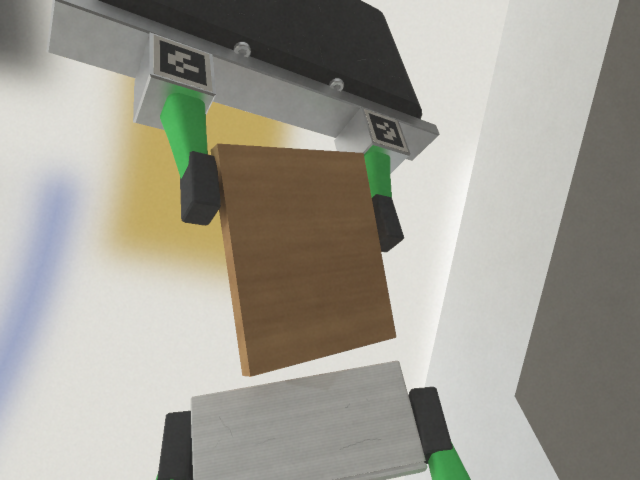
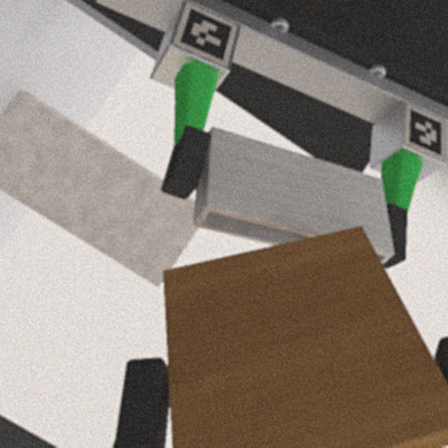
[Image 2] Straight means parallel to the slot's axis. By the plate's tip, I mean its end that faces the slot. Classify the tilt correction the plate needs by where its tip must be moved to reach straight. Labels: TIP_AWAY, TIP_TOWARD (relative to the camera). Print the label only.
TIP_TOWARD

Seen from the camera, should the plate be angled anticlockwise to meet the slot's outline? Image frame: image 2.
No

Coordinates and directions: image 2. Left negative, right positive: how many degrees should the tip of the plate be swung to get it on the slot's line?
10.7°

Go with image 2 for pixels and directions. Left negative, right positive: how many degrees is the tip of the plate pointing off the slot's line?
-10.7°

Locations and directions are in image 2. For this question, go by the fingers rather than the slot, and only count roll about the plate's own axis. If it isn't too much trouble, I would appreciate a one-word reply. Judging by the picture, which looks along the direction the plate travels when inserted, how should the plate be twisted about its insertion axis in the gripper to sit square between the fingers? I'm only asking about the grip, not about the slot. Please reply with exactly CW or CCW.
CW

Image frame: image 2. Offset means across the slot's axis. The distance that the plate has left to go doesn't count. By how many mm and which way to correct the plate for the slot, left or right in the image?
8.0 mm right

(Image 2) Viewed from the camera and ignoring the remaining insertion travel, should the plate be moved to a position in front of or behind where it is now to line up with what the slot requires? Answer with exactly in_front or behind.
behind
